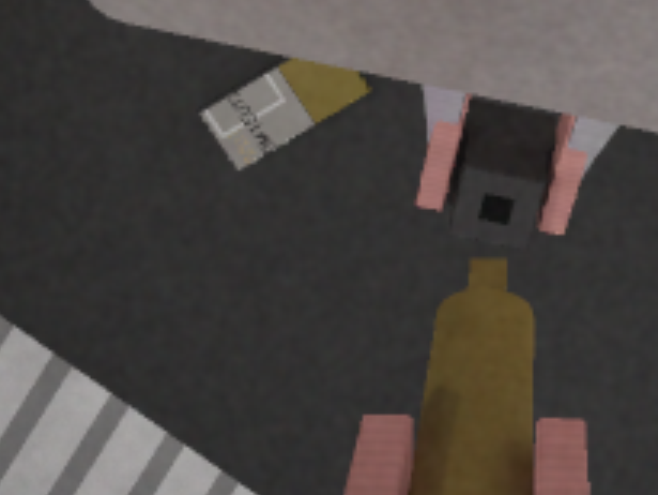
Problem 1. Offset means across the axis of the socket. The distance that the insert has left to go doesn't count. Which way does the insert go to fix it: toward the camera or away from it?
Away from the camera, 8 mm.

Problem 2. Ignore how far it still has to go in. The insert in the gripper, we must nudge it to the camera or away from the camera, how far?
Away from the camera, 8 mm.

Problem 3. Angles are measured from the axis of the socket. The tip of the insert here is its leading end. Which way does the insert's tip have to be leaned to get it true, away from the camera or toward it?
Toward

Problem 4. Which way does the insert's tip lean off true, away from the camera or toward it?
Away

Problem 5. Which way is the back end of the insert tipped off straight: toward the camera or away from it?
The back end is tipped toward the camera.
